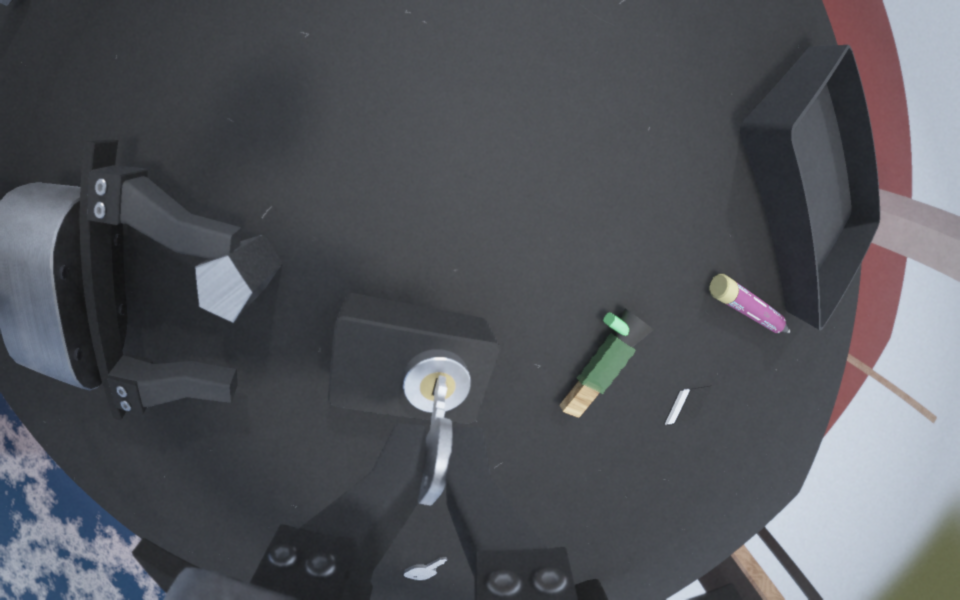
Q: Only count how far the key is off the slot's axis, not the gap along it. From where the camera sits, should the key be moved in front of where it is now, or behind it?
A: behind
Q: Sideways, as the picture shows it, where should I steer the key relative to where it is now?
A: Further left
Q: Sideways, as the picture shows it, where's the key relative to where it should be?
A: Too far right
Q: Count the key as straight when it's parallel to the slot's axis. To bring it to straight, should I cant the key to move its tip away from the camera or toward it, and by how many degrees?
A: Tip away from the camera, 13°
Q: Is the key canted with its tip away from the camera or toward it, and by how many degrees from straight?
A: Tip toward the camera, 13°
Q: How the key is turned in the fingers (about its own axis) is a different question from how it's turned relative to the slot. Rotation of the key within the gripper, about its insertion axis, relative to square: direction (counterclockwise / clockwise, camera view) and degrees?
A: clockwise, 20°
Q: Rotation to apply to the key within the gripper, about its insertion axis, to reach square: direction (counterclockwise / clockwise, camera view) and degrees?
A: counterclockwise, 20°
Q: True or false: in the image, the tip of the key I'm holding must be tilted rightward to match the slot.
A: False
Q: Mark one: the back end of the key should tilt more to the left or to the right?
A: right
